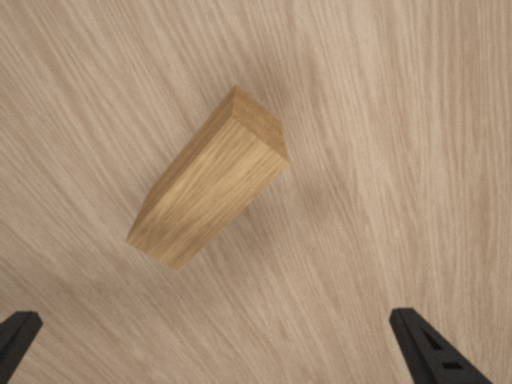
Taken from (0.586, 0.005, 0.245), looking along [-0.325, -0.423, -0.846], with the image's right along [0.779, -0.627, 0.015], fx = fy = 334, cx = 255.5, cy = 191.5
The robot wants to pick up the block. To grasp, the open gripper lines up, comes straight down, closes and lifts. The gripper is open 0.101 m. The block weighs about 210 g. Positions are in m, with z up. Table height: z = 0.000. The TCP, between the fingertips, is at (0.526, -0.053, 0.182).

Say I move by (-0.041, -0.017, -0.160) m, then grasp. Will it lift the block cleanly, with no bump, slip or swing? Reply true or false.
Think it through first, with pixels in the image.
Open fingertips: (142, 170) and (275, 170)
Their height above the table: 0.023 m
Way in: clear.
The fingers overlap it by 0.047 m from their tips.
Width at the pads: 0.069 m
Once gripped, the pads press on it about 20° from head-on.
Weight: about 210 g
Center of mass: (207, 178), 0.000 m horizontally from the middle of where it's gripped
The pads can hold that.
Answer: true

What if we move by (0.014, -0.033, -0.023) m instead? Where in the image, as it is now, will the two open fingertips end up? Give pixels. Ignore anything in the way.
(174, 293) and (442, 291)

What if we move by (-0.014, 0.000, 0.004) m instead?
(5, 349) and (350, 346)
